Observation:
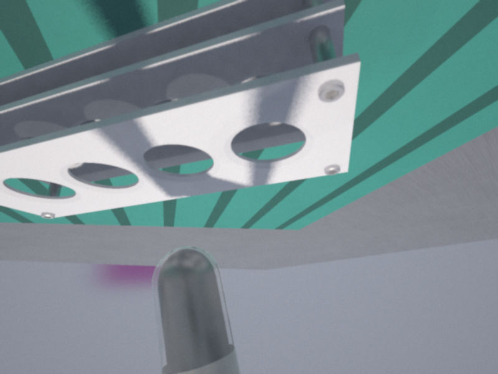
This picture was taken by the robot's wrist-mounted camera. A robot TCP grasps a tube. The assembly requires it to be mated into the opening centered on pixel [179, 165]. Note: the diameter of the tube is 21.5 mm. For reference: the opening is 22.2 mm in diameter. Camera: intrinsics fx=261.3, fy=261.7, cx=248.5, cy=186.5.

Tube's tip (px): [182, 247]
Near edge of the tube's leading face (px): [182, 246]
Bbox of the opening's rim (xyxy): [142, 147, 213, 179]
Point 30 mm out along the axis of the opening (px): [173, 262]
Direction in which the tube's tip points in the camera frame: [-0.24, -0.92, 0.31]
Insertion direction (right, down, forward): [-0.04, -0.92, 0.38]
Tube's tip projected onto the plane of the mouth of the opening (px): [185, 182]
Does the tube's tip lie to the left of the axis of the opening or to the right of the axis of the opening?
Right
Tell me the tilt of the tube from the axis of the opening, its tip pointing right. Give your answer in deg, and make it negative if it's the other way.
-12
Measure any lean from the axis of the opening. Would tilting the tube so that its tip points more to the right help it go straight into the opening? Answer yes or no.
yes
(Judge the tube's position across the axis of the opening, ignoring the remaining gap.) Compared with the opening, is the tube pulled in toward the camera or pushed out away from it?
Pushed out
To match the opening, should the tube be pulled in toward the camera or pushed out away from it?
Pulled in
